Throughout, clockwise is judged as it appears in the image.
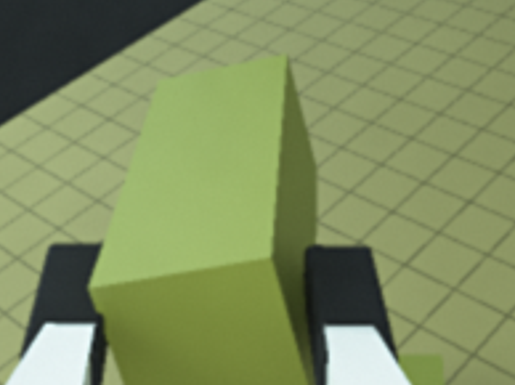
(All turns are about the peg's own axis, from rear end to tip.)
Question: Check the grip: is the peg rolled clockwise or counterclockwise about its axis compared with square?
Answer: Counterclockwise
